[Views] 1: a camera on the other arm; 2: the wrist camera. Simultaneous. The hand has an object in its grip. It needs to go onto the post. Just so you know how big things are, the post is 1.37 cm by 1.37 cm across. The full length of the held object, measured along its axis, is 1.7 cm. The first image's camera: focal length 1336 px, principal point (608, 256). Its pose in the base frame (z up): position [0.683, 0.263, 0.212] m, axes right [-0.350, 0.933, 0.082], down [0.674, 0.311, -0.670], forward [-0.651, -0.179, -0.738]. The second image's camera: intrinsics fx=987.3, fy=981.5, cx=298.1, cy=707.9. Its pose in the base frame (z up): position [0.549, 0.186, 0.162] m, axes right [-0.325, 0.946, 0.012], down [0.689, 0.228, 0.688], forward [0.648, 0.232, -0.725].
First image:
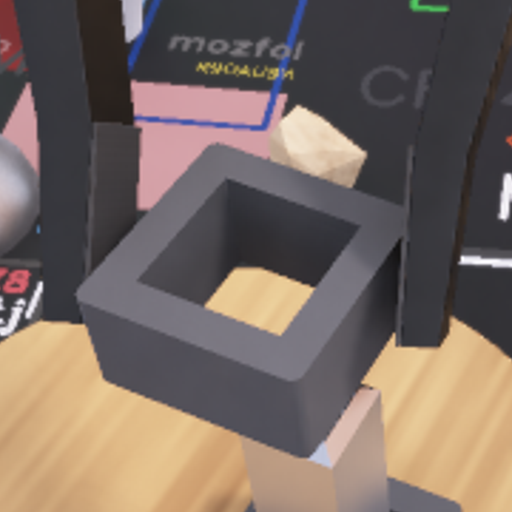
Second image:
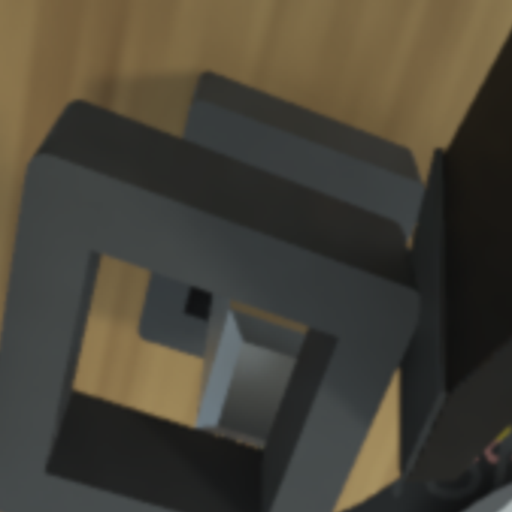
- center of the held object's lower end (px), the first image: (265, 335)
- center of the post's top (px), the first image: (310, 402)
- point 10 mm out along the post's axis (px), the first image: (303, 356)
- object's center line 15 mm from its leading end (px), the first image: (253, 261)
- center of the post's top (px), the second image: (273, 398)
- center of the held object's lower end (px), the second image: (196, 328)
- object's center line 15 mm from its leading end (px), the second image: (185, 399)
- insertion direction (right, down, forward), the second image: [-0.01, -0.69, 0.73]
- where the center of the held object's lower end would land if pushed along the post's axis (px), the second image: (198, 317)
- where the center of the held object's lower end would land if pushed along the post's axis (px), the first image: (267, 347)
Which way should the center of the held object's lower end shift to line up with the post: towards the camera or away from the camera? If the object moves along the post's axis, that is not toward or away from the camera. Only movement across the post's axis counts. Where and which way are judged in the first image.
towards
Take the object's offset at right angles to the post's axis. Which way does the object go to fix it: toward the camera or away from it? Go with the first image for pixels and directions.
Toward the camera, 10 mm.
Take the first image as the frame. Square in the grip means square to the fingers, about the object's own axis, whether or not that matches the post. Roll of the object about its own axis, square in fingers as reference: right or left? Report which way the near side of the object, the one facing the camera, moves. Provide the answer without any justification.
left
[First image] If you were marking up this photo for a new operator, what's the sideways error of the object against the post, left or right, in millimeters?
Left, 4 mm
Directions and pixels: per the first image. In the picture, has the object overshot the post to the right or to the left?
It has overshot to the left.
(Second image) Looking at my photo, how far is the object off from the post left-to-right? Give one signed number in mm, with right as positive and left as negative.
-8 mm
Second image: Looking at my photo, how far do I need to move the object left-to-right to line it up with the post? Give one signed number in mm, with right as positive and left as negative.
+8 mm
